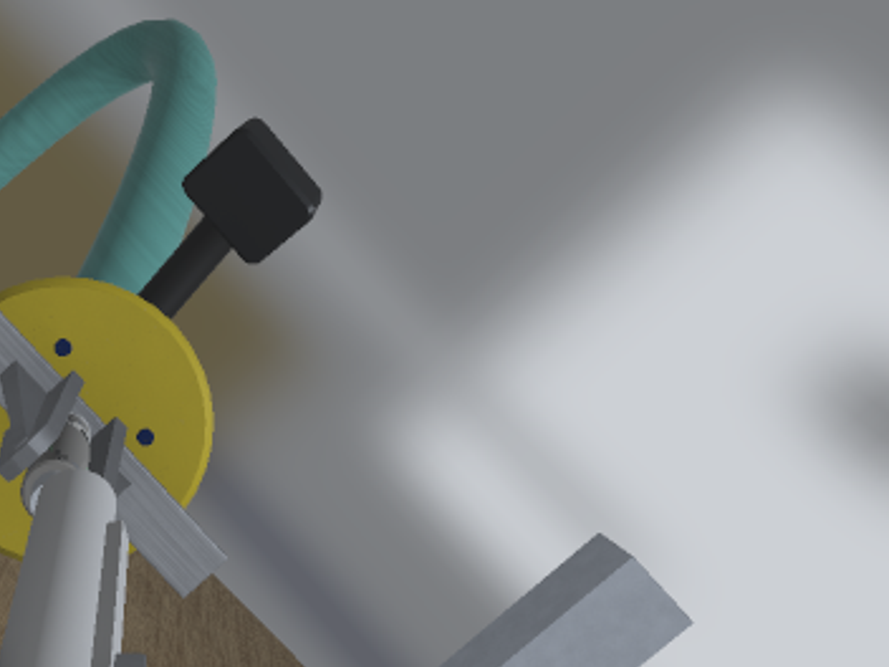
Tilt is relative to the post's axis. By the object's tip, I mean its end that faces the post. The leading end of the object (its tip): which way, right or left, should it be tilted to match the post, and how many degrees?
Left, 4.2°
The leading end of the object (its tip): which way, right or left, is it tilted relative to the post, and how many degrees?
Right, 4.2°
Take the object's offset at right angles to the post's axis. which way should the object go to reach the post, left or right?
left
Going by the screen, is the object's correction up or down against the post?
The correction is down on the screen.
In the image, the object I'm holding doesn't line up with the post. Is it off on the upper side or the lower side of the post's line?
upper
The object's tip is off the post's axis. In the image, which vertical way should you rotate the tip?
Down
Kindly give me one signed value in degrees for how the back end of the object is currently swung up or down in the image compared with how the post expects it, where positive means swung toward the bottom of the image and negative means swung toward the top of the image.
+18.0°
